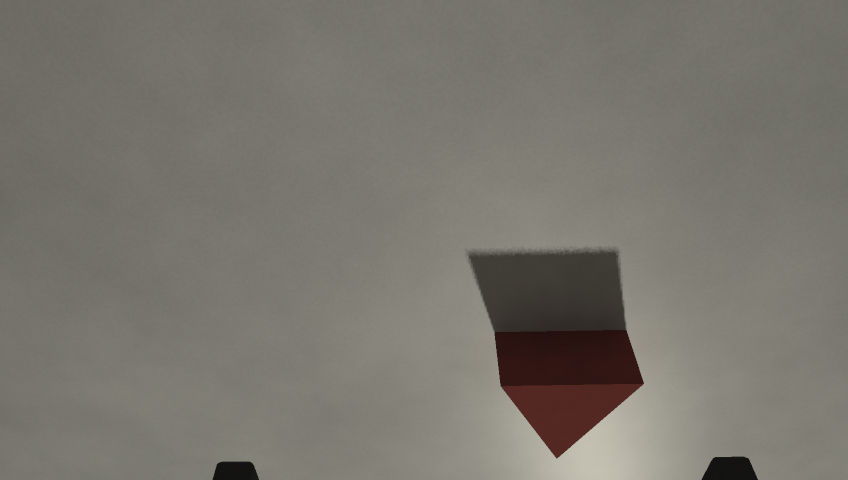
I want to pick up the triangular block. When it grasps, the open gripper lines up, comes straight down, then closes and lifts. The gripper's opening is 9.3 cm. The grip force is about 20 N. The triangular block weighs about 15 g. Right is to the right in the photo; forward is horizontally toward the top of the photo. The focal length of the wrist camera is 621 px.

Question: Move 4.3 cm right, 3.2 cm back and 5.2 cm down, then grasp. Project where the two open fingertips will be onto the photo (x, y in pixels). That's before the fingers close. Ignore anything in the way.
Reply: (450, 372) and (755, 368)

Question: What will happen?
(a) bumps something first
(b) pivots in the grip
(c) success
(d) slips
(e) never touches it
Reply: c

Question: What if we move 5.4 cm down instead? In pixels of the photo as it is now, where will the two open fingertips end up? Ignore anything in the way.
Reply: (298, 293) and (635, 289)

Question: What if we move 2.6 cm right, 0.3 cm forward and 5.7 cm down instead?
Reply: (391, 278) and (728, 273)
